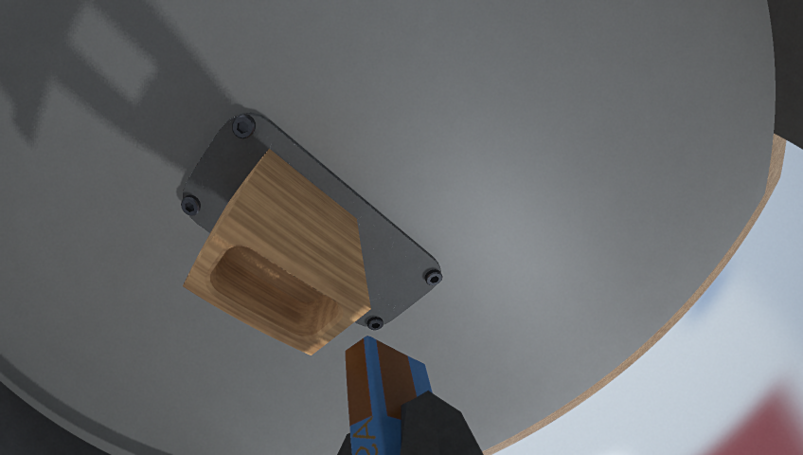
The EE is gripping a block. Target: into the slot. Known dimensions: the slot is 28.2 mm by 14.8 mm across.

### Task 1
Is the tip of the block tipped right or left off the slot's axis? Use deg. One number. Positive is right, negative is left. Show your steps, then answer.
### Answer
Tip at (386, 356)
20 mm back along its center line: (398, 427)
If it were straight, that would be at (402, 426)
The difference has a component of 3.3 px left
At about 4.52 px/mm, that's 3.3 / 4.52 = 0.7 mm
Its back end leans asin(0.7 / 20) = 2° that way, so its tip points right
Final answer: 2

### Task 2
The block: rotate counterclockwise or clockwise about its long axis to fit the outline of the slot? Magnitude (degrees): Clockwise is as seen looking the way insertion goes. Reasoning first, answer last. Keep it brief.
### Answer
Across its tip, its midline runs from (377, 362) to (396, 350)
Matched to the slot, that would run from (377, 362) to (396, 350)
So it's rolled about 0°
Final answer: 0°

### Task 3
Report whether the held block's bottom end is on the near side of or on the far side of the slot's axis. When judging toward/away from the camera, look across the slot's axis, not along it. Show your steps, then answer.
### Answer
Tip at (386, 356), slot at (274, 300)
Gap along the axis ≈ 1.4 mm
Pushed straight in, it lands at (385, 352)
Its miss has a component of 55.6 px to the far side
Scale that way ≈ 2.73 px/mm
Offset = 55.6 / 2.73 = 20.4 mm
Final answer: far side

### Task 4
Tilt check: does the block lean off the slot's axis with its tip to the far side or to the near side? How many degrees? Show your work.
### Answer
If it were straight, the block would be seen about 56° from end-on
It's seen about 55° from end-on
Its back end leans 56 - 55 = 1° to the near side, so its tip points to the far side
Final answer: far side, 1°

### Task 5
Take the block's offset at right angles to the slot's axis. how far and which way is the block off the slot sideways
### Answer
25.4 mm right

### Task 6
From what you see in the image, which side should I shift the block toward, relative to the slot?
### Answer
The left

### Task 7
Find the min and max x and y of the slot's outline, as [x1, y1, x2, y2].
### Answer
[202, 240, 347, 343]

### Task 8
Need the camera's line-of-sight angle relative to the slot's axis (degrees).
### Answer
45°

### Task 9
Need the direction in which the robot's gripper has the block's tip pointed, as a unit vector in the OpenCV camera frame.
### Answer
[-0.16, -0.51, 0.84]

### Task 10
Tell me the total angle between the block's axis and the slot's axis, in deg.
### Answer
2°
